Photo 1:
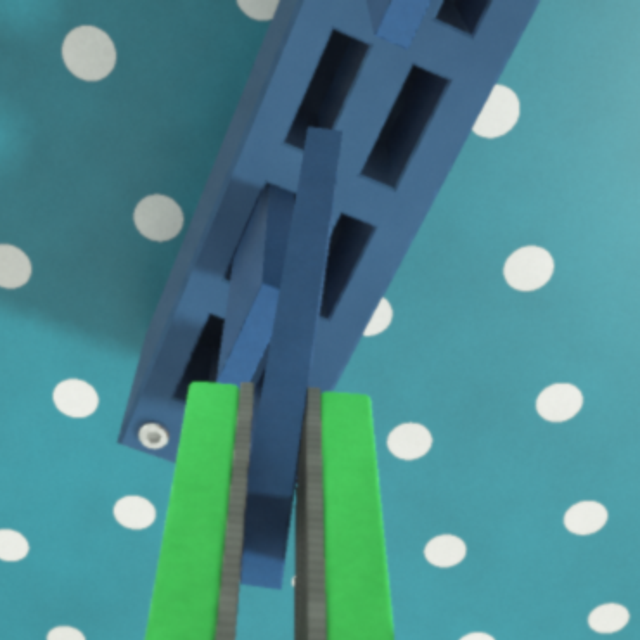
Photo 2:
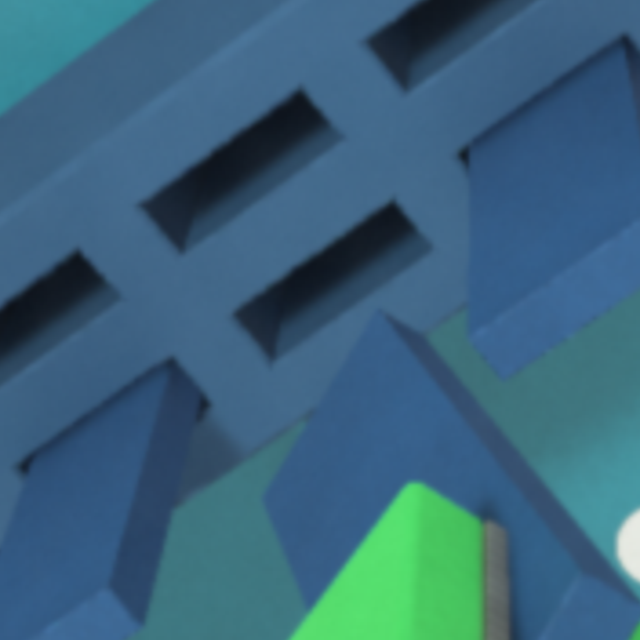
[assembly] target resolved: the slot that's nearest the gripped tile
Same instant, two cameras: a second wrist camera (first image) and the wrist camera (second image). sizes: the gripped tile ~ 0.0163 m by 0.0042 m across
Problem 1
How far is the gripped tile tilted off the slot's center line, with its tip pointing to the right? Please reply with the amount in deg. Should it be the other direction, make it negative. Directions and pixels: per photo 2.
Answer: -11.8
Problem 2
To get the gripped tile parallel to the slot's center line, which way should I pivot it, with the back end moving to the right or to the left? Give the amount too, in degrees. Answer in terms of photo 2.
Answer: left, 11.8 degrees
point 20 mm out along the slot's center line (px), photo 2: (315, 398)
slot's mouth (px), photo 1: (325, 95)
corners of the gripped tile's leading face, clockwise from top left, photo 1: (308, 125), (342, 129), (330, 232), (299, 229)
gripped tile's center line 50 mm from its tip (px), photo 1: (270, 504)
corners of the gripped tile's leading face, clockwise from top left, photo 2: (376, 306), (423, 334), (308, 524), (260, 497)
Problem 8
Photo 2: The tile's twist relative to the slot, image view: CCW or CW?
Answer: CCW
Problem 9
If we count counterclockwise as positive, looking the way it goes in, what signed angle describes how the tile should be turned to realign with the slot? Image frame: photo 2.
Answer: -18.6°
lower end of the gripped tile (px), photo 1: (319, 181)
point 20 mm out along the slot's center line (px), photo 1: (328, 139)
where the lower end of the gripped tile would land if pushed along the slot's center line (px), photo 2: (361, 259)
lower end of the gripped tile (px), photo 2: (342, 415)
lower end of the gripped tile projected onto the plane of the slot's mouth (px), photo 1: (317, 117)
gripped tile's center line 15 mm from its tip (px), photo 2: (380, 480)
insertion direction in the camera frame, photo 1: [0.03, -0.54, 0.84]
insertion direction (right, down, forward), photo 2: [0.05, -0.23, 0.97]
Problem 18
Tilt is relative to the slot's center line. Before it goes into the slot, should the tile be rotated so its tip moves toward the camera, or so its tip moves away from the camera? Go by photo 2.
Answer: It should be rotated so its tip moves toward the camera.
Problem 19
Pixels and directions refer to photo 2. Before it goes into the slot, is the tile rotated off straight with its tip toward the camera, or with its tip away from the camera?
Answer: It's rotated with its tip away from the camera.
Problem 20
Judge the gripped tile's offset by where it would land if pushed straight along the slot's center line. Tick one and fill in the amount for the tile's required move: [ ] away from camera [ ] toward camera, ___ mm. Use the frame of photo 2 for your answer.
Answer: Away from camera, 2.6 mm
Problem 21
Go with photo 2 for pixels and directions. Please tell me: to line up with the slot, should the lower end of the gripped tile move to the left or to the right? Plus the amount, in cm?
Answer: left, 0.22 cm
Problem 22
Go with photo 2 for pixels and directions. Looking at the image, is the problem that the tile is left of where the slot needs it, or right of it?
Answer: It's right of it.
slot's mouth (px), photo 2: (332, 284)
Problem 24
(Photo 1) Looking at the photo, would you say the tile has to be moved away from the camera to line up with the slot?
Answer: No
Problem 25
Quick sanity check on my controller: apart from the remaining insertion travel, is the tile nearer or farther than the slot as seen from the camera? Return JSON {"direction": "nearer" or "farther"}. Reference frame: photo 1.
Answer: {"direction": "farther"}
